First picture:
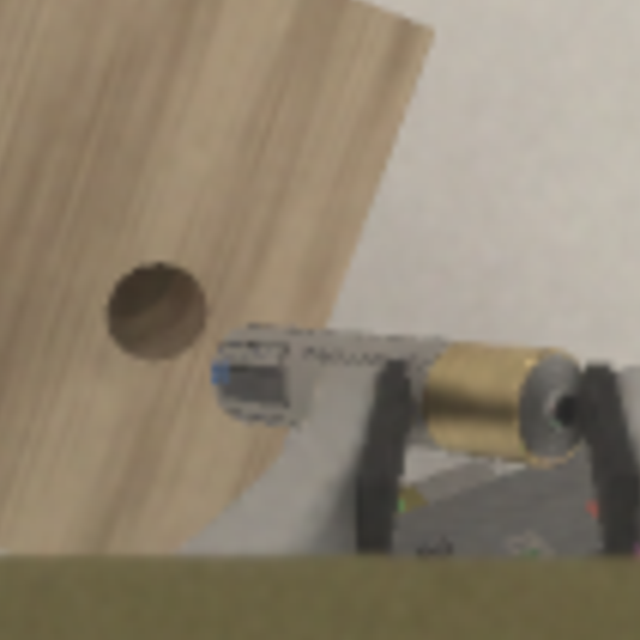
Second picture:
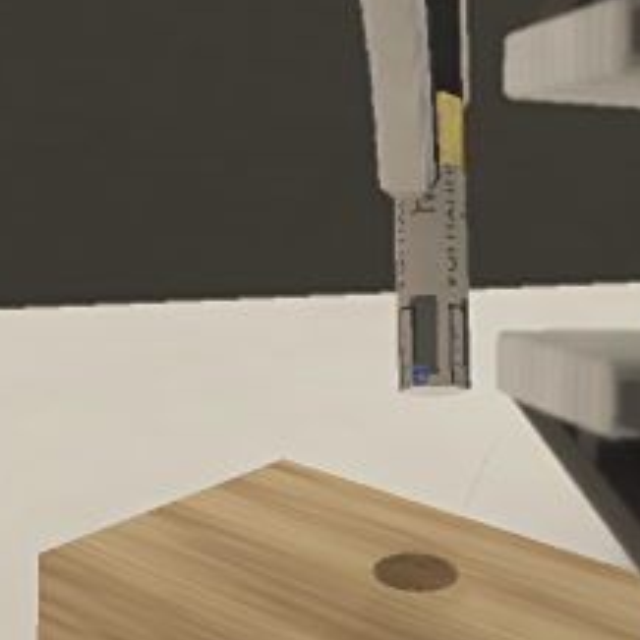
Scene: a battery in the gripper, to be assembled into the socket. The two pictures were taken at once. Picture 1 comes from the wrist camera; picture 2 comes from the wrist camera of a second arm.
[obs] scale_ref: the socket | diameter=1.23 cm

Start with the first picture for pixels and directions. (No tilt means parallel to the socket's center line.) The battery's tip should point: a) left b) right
b
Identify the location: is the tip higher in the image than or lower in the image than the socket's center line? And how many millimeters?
higher, 0.1 mm
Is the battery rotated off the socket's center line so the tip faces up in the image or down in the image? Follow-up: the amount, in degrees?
down, 9.7°
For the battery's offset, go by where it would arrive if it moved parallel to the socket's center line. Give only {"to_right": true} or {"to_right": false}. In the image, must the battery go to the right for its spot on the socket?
{"to_right": false}
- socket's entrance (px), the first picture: (157, 312)
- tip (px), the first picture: (249, 372)
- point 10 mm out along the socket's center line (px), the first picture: (174, 337)
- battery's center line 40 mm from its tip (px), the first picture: (521, 404)
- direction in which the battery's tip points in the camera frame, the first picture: [-0.71, -0.07, 0.70]
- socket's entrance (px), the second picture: (415, 571)
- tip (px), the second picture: (434, 391)
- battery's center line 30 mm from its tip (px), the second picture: (430, 191)
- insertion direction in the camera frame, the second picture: [-0.08, 0.98, 0.19]
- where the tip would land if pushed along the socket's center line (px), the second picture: (422, 557)
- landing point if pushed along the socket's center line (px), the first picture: (197, 307)
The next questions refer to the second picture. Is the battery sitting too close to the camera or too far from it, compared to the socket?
Too far
